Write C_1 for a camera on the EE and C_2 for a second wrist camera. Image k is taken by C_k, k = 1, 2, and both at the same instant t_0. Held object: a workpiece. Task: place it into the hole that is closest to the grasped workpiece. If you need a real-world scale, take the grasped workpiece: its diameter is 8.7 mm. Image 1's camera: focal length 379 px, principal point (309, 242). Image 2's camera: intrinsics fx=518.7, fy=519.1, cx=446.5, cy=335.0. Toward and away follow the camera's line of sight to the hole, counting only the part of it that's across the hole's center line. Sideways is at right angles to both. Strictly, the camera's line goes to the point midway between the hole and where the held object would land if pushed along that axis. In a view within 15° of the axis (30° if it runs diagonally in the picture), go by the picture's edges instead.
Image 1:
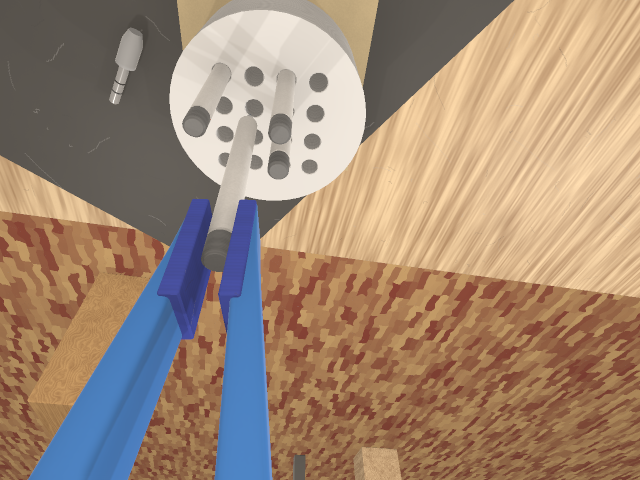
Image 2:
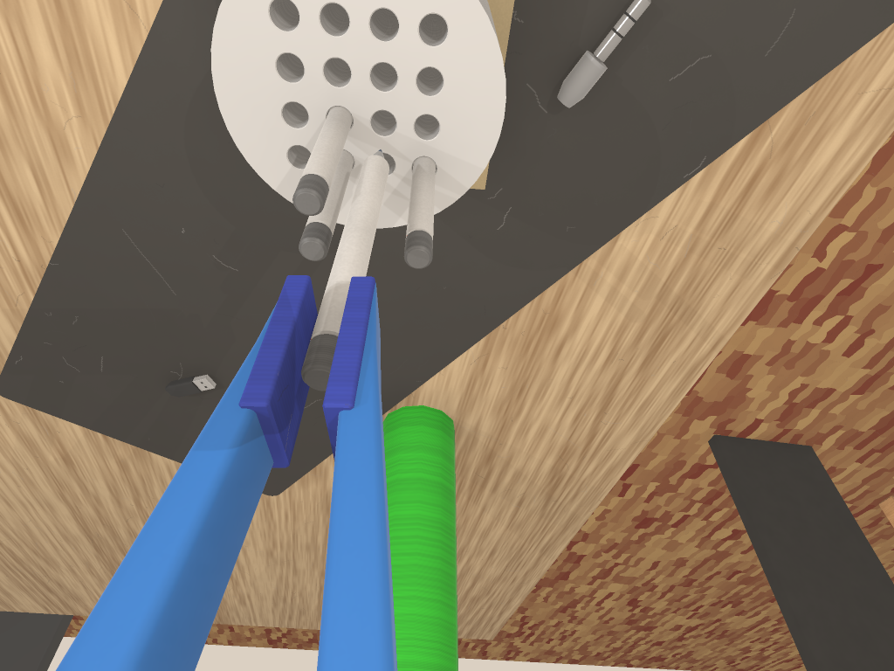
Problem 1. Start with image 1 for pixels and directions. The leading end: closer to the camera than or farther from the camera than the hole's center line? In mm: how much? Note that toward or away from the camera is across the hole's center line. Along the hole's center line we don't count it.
Closer, 2.9 mm
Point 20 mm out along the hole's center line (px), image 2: (378, 147)
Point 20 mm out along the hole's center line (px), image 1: (249, 125)
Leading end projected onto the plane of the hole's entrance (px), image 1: (253, 102)
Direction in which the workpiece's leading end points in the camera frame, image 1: [-0.03, -0.65, 0.76]
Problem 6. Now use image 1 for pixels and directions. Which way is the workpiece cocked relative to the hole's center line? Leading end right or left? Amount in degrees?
Left, 1°
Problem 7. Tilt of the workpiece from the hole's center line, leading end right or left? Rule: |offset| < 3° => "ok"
ok
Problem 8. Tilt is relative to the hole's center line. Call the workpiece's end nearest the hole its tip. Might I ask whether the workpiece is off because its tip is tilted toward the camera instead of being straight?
No
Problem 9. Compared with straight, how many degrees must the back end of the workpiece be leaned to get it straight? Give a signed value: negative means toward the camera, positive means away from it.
+2°
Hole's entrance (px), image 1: (254, 108)
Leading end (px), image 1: (250, 114)
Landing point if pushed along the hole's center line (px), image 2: (384, 132)
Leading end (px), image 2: (380, 150)
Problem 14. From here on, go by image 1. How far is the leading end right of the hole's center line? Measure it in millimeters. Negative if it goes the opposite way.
-1.1
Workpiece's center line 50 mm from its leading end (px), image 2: (359, 232)
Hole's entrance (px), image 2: (383, 123)
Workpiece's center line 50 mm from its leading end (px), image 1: (238, 166)
